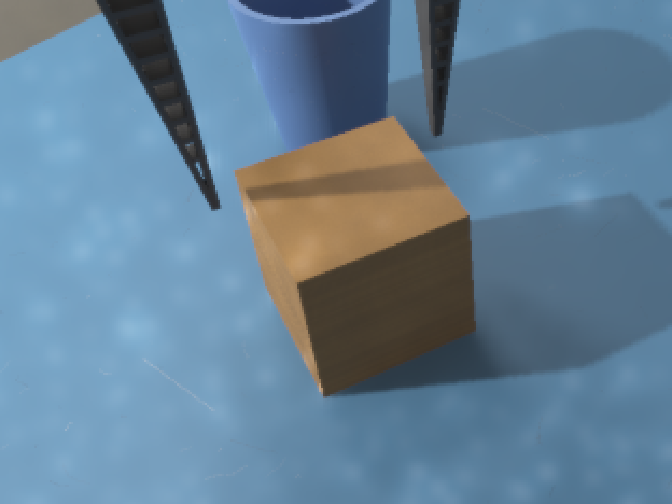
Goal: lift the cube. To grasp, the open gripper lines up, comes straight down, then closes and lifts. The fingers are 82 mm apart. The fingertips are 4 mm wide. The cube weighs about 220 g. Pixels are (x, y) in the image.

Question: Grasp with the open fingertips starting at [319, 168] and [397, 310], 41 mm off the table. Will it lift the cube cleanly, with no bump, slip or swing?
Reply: Yes
